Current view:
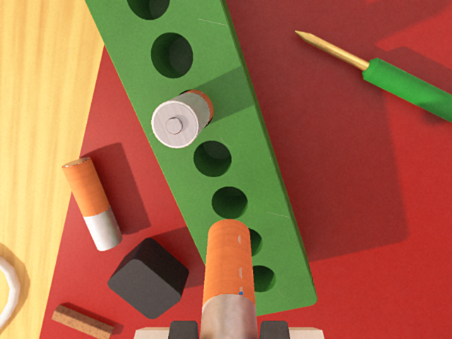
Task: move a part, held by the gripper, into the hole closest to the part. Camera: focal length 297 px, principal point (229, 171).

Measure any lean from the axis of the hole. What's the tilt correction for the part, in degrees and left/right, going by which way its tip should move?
7.0° right
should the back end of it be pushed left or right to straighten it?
left
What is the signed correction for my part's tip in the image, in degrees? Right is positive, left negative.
7.0°
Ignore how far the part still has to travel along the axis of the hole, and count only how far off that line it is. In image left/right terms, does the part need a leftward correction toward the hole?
Yes
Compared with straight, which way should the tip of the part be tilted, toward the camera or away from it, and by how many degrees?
Away from the camera, 10.5°
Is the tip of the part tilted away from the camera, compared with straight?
No
